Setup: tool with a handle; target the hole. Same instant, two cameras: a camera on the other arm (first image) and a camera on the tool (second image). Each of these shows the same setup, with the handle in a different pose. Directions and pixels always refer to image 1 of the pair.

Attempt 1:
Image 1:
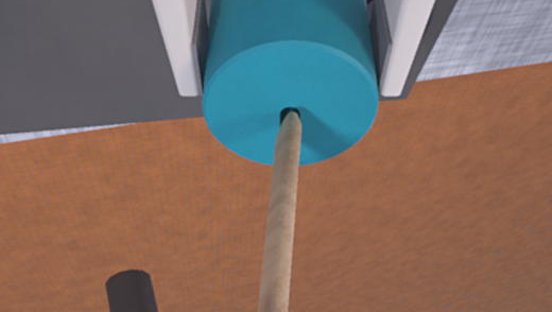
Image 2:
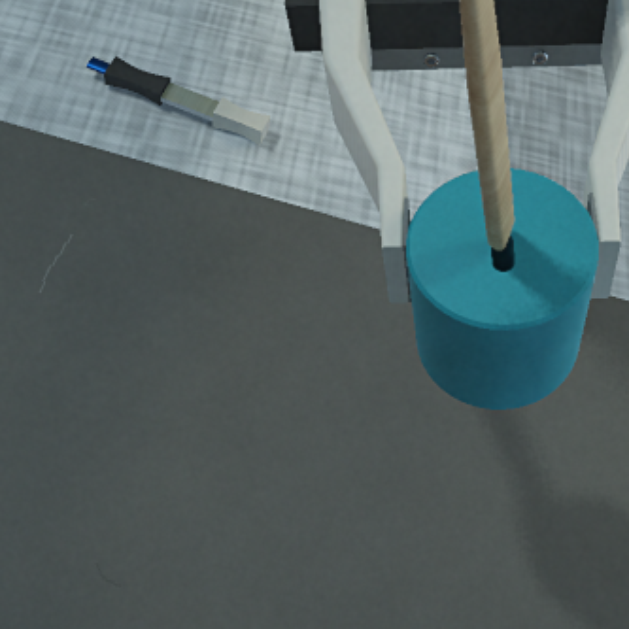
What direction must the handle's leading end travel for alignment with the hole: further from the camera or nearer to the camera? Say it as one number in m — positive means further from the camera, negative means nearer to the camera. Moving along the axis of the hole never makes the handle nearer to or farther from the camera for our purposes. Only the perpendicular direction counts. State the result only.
0.0022
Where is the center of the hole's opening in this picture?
(289, 121)

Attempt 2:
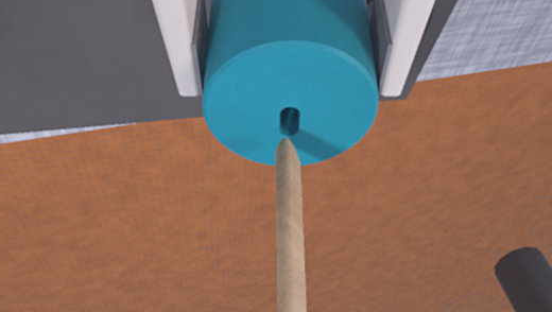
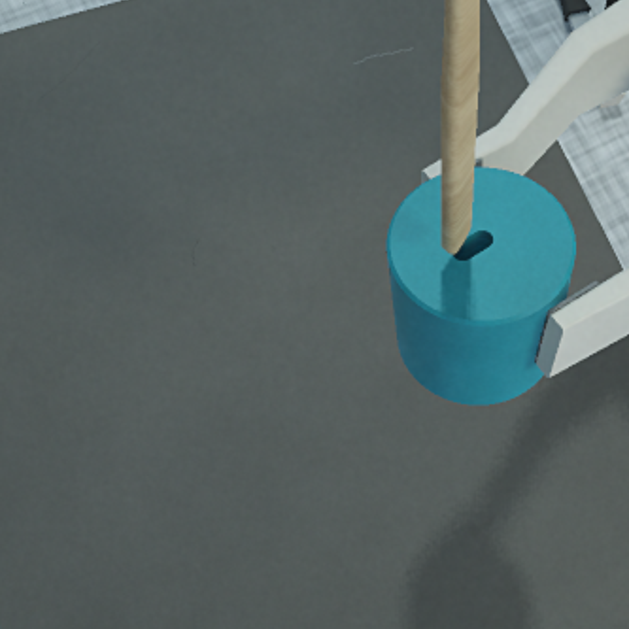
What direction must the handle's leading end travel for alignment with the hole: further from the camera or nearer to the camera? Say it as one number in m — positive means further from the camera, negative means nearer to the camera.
-0.0043
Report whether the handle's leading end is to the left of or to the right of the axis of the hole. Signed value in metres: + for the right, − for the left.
-0.0006
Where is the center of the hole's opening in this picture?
(289, 121)

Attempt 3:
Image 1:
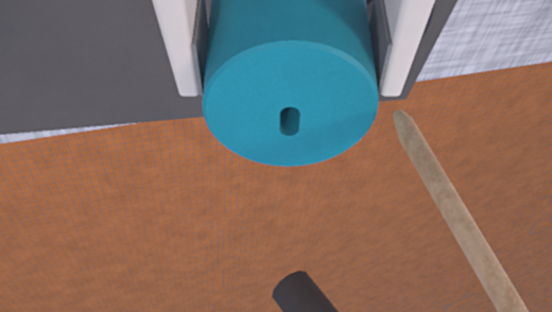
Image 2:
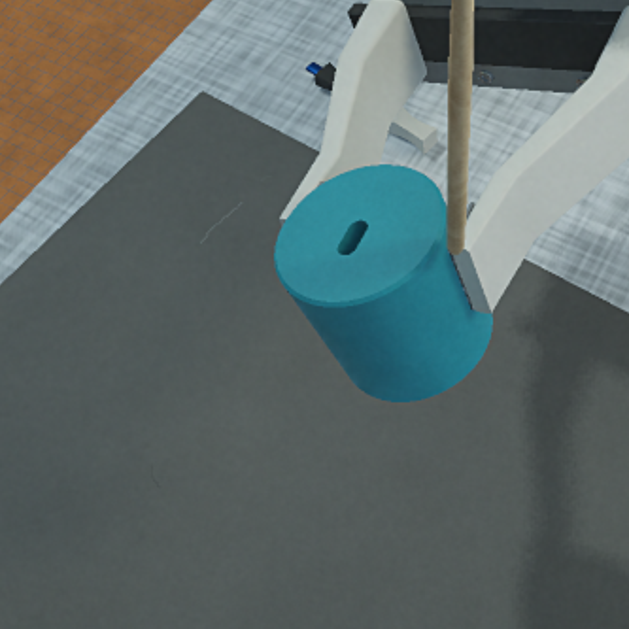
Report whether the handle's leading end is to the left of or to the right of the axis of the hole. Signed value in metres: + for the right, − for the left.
0.0267
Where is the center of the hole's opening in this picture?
(289, 121)

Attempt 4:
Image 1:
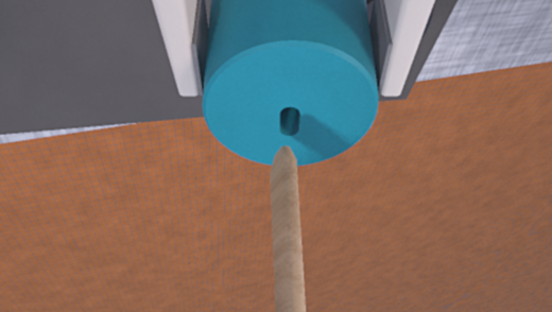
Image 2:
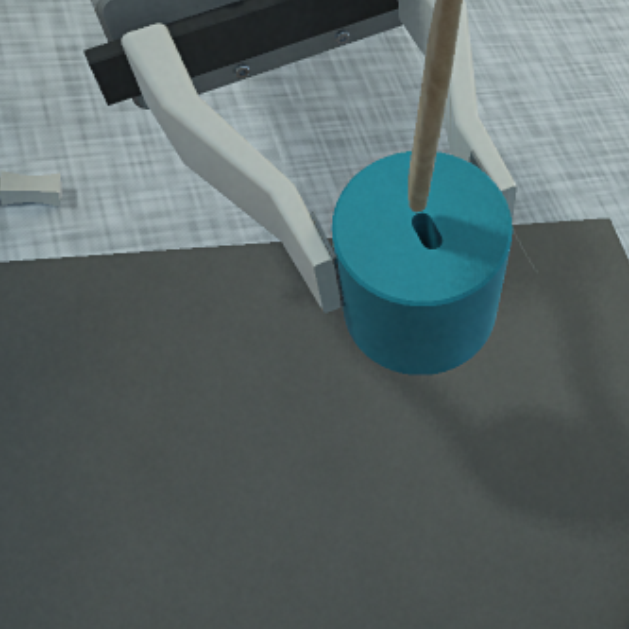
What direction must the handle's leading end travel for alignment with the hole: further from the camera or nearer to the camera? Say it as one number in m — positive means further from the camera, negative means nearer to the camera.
0.0023
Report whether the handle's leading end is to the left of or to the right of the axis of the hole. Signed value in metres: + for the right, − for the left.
-0.0019
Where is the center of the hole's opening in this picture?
(289, 121)

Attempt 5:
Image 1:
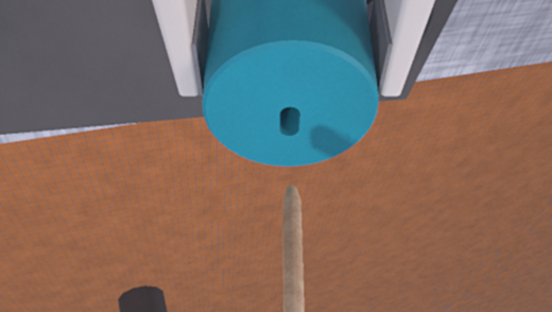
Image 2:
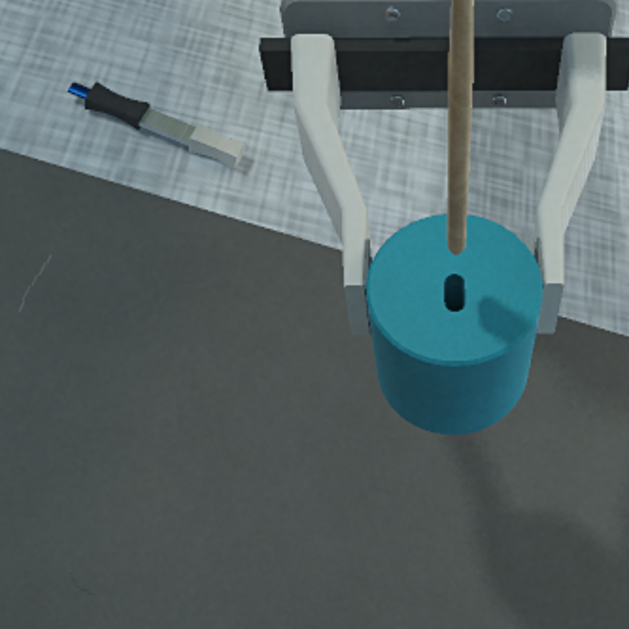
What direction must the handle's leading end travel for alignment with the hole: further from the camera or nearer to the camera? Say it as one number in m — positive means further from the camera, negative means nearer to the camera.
0.0000
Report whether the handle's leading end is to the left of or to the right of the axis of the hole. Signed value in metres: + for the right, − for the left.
0.0000
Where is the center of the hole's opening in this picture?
(289, 121)

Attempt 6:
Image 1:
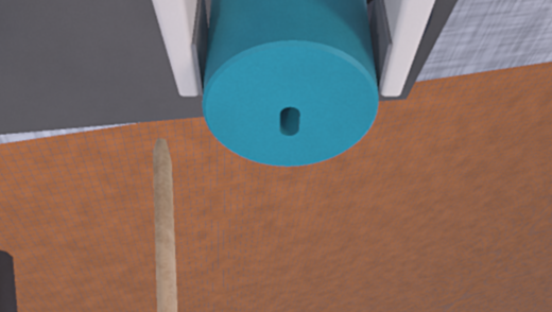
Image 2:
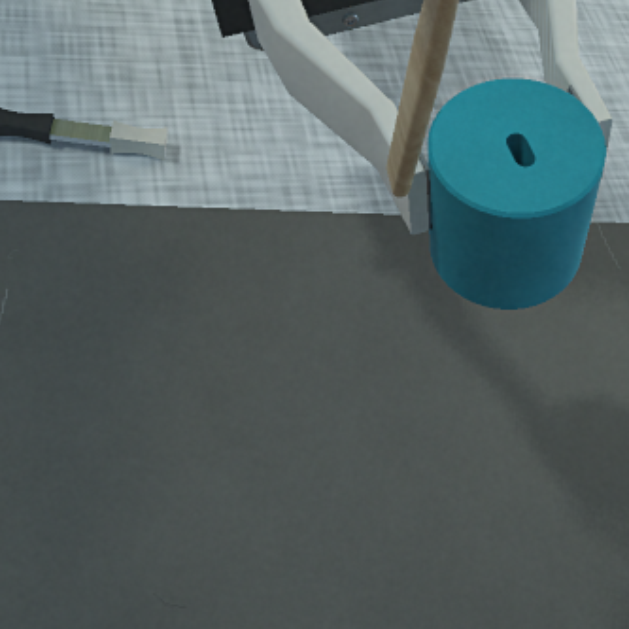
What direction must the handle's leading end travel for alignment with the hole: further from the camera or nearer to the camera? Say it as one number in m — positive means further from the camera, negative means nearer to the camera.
-0.0070
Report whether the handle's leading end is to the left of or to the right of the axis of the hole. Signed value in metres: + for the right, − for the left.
-0.0317
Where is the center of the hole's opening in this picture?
(289, 121)
